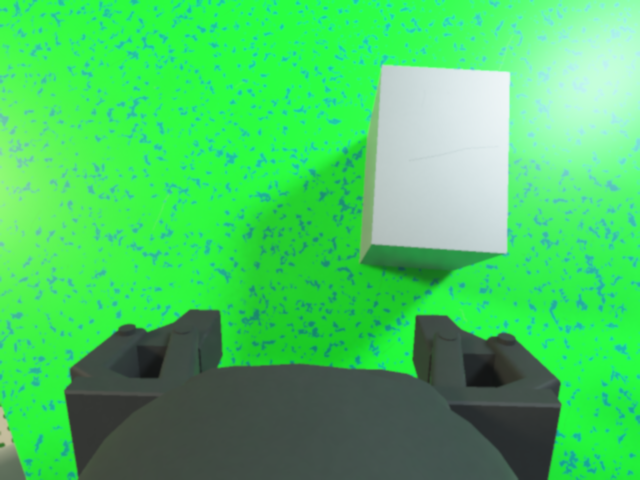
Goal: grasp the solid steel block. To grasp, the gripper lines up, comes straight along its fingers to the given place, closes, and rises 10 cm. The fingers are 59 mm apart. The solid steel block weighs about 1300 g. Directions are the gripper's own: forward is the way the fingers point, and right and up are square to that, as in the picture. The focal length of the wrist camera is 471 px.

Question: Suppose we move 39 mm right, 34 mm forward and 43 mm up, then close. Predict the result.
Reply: It's held firmly, and lifts cleanly.

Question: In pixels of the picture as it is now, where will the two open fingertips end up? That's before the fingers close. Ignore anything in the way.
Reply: (348, 180) and (519, 182)

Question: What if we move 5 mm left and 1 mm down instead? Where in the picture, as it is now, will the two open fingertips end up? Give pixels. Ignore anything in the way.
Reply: (204, 336) and (395, 341)

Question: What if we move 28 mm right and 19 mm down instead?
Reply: (310, 389) and (497, 394)
